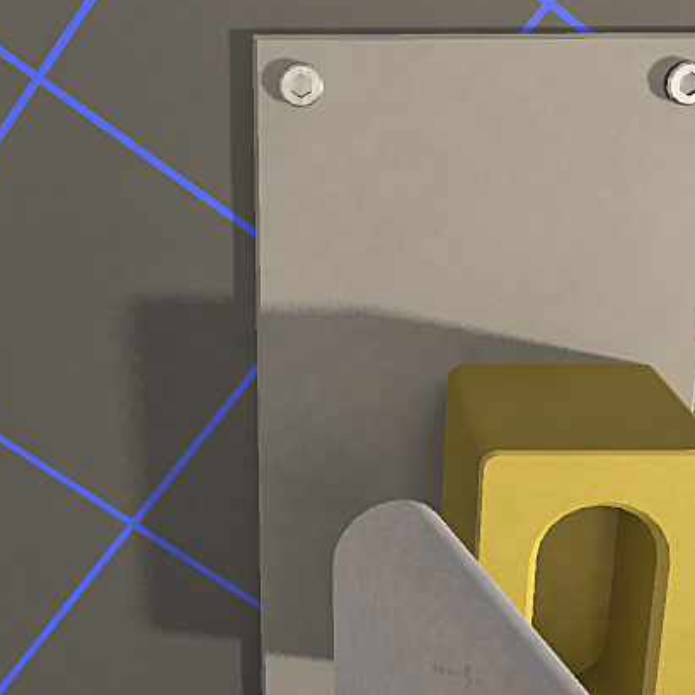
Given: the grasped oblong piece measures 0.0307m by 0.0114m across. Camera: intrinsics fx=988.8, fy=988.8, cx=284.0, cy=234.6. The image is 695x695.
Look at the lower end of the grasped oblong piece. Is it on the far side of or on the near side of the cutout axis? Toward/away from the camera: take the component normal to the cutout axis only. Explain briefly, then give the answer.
Tip at (385, 635), cutout at (592, 642)
Gap along the axis ≈ 9.5 mm
Pushed straight in, it lands at (377, 575)
Its miss has a component of 117.4 px to the near side
Scale that way ≈ 8.03 px/mm
Offset = 117.4 / 8.03 = 14.6 mm
=> Near side
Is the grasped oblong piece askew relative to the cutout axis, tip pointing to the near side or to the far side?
Near side
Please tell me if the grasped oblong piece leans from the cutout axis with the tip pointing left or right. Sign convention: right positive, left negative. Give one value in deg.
-17
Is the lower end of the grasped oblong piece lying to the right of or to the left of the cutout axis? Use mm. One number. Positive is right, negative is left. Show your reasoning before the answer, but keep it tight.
Tip at (385, 635), cutout at (592, 642)
Gap along the axis ≈ 9.5 mm
Pushed straight in, it lands at (377, 575)
Its miss has a component of 187.4 px left
Scale that way ≈ 9.39 px/mm
Offset = 187.4 / 9.39 = 20.0 mm
=> -20.0
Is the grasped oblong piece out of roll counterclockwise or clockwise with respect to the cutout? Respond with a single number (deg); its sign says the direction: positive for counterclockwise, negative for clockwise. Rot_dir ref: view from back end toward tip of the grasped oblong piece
+1
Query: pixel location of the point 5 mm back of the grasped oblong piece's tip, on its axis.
(406, 669)
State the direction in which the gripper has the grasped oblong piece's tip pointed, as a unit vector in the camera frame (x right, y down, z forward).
[-0.30, -0.26, 0.92]
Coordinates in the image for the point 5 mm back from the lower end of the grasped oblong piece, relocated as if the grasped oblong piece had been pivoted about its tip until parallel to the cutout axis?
(390, 670)
